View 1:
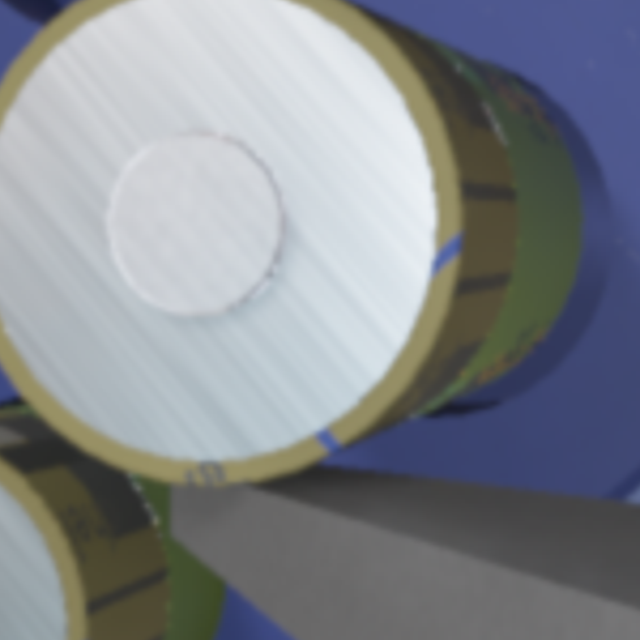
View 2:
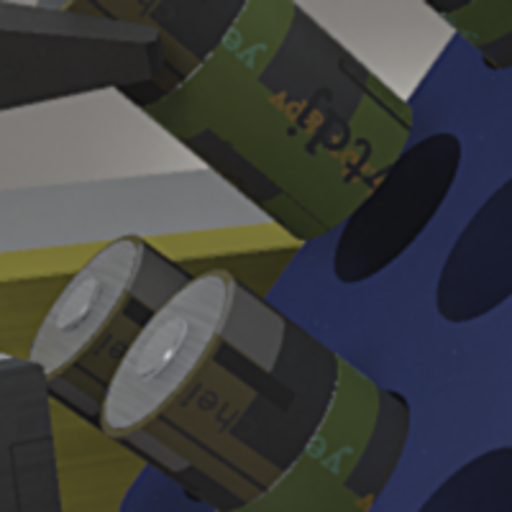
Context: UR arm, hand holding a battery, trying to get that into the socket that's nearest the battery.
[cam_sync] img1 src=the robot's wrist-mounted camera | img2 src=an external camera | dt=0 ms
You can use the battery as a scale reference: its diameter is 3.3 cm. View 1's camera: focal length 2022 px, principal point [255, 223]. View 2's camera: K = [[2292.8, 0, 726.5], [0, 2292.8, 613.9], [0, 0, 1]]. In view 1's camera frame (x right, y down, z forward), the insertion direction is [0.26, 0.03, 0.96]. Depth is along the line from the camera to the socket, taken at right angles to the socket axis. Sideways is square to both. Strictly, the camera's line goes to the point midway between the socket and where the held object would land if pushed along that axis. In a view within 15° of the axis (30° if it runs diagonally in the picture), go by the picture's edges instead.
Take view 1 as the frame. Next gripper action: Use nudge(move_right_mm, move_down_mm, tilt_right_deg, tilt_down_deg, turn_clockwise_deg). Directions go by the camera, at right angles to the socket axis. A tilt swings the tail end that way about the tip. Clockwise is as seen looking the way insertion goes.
nudge(0.3, 0.8, 1, -2, 0)
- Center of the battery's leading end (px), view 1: [402, 223]
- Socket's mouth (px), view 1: [429, 234]
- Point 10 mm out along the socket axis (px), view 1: [409, 232]
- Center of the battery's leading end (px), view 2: [352, 172]
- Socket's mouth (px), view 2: [396, 207]
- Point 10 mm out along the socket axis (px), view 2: [357, 175]
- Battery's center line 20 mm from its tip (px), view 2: [272, 102]
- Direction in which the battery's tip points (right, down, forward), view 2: [0.65, 0.54, 0.54]
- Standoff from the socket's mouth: 11.3 mm
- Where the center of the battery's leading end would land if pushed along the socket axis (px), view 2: [397, 208]
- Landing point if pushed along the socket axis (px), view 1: [425, 226]
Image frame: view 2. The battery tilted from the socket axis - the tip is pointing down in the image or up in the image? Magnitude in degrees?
1° down
